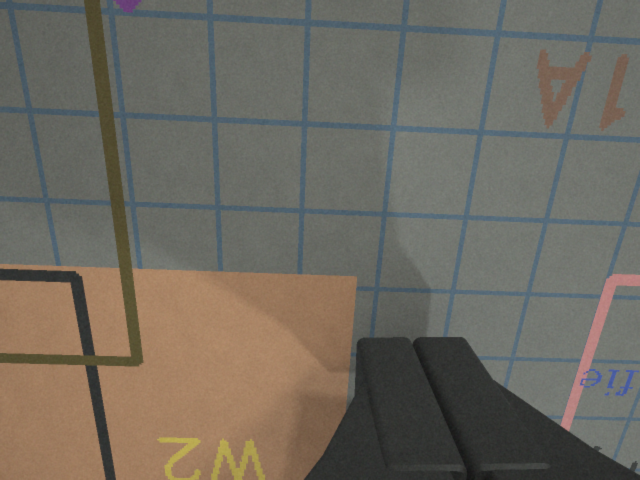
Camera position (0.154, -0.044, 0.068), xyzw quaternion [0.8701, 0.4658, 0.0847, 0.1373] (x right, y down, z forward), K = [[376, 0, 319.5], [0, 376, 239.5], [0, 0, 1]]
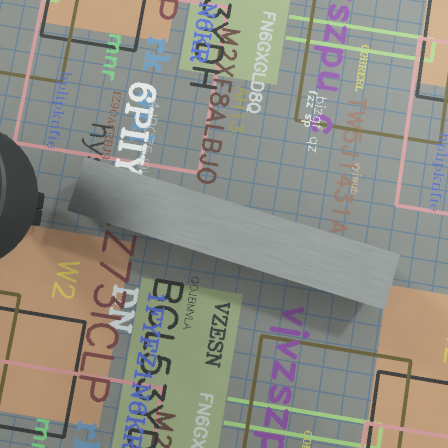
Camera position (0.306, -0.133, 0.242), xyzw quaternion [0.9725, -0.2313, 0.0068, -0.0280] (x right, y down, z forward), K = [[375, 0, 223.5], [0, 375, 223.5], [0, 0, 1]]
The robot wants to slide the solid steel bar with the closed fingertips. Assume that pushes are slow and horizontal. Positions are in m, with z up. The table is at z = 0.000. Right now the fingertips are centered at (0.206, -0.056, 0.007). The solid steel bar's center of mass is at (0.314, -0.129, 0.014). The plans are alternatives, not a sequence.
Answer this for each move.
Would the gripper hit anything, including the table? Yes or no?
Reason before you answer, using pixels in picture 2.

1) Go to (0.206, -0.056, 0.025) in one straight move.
Path of the gripper's tip: (26, 207) to (10, 204)
Height above the table: 0.007 m to 0.025 m
Nothing is in the way.
Answer: No

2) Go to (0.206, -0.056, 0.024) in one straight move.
Path of the gripper's tip: (26, 207) to (11, 204)
Height above the table: 0.007 m to 0.024 m
Nothing is in the way.
Answer: No
